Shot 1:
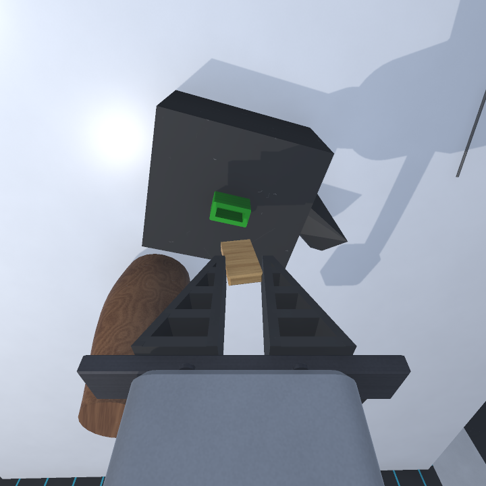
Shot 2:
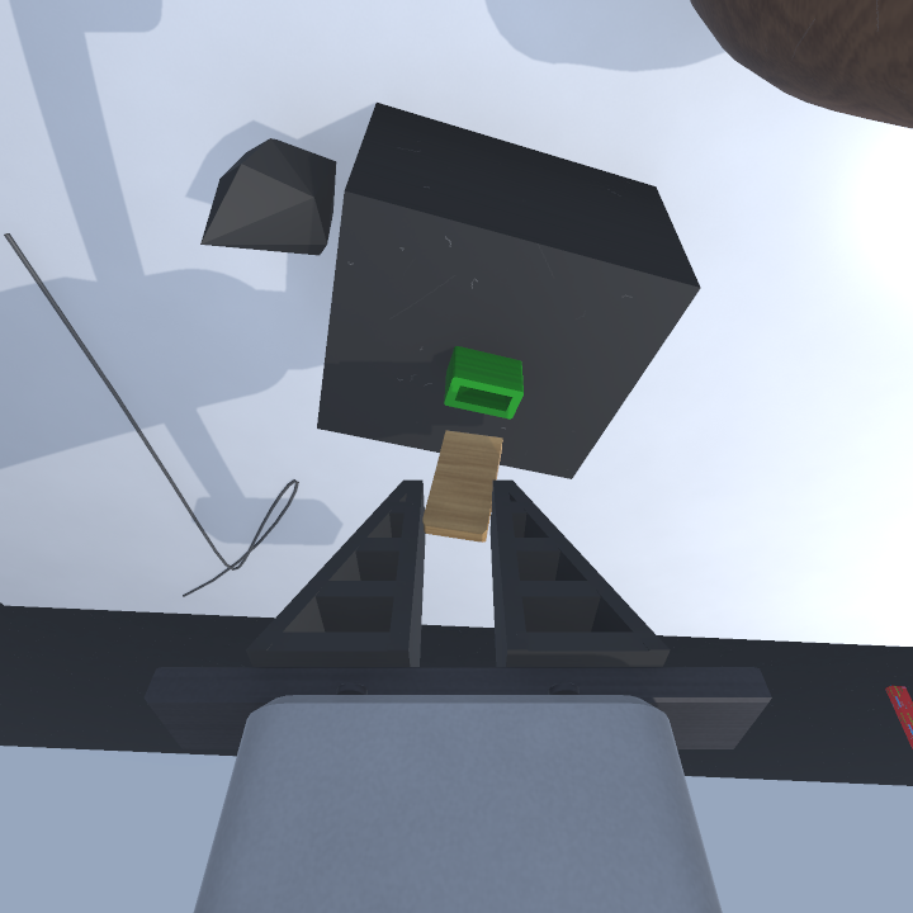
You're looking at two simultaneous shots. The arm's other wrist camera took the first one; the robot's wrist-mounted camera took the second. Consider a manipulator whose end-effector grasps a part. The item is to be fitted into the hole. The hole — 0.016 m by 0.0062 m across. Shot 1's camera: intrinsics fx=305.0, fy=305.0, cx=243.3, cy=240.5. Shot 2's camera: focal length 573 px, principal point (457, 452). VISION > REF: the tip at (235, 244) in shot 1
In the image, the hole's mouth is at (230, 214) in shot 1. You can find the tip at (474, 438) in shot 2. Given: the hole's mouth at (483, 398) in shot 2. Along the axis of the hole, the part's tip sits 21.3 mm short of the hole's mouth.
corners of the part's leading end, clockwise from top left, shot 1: (222, 242), (248, 239), (248, 245), (222, 248)
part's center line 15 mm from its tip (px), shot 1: (240, 260)
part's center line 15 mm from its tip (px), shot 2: (464, 483)
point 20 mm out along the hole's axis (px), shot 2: (483, 449)
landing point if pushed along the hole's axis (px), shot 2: (475, 384)
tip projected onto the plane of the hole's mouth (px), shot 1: (234, 223)
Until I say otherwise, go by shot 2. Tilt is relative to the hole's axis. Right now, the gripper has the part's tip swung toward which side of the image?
Right
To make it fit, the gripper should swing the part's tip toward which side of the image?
Left
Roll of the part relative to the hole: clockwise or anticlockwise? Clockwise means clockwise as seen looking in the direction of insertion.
anticlockwise
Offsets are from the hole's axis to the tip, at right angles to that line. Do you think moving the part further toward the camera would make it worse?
Yes
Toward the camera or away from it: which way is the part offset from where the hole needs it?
Toward
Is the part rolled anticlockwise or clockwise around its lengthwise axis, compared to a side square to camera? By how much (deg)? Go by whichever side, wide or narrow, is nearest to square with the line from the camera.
7 deg anticlockwise
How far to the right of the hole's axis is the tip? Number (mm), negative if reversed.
-2
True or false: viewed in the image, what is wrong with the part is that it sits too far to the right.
False
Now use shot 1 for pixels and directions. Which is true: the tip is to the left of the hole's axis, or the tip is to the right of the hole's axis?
right
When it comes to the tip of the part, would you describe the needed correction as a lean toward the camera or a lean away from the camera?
Toward
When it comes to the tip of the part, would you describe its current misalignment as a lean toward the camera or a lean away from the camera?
Away
